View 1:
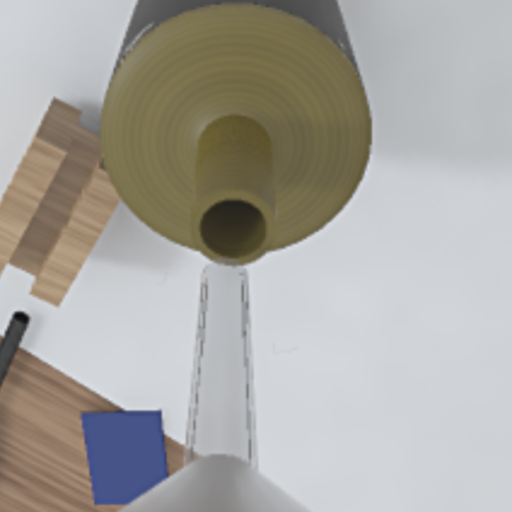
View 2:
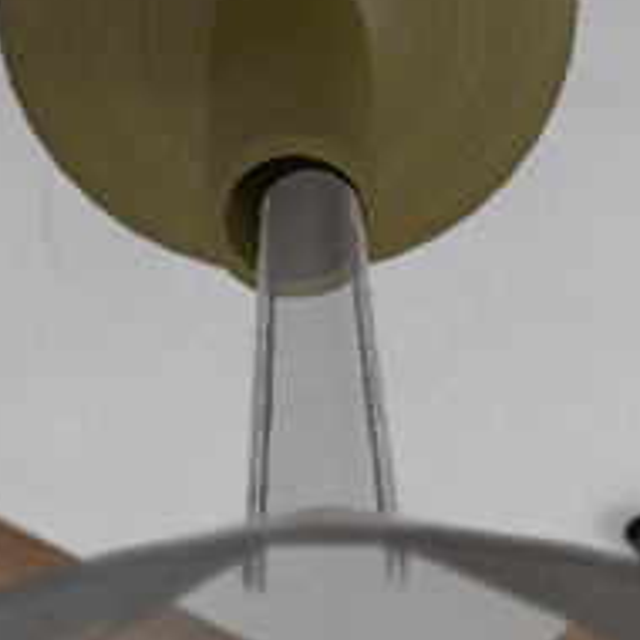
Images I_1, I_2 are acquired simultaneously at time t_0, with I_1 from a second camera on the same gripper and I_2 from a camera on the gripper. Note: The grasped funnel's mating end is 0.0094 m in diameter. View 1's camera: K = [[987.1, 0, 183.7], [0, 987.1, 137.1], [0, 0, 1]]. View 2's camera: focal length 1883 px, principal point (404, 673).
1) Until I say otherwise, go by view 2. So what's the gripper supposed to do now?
Tilt the grasped funnel's rear end 2 degrees further from the camera, pivoting on its tip. Shift the grasped funnel 1 mm to the left and 5 mm further from the camera. Then guide it straight in.
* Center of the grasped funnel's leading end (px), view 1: (225, 277)
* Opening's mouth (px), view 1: (233, 228)
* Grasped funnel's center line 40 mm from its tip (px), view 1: (220, 463)
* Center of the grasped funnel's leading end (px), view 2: (311, 216)
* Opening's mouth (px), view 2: (294, 220)
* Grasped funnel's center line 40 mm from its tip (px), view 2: (323, 539)
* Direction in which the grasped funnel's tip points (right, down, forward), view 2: [-0.06, -0.65, 0.75]
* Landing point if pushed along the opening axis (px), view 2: (309, 166)
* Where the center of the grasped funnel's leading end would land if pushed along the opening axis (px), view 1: (225, 252)
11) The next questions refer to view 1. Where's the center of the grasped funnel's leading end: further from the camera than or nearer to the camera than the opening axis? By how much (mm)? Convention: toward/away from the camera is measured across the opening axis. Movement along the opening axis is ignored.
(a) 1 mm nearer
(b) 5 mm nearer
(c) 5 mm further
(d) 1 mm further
c
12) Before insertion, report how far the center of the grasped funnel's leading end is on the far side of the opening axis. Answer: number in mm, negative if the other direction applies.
5
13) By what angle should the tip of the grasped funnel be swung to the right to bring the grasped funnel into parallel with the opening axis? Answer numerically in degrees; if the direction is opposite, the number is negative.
0
